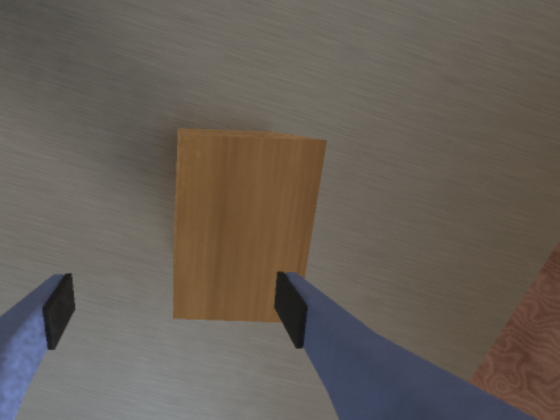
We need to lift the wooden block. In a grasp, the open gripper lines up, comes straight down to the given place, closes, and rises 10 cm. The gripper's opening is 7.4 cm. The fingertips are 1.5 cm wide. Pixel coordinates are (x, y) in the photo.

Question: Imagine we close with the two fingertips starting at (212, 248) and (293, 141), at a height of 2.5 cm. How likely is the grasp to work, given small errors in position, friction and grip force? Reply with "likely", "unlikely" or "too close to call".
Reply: unlikely
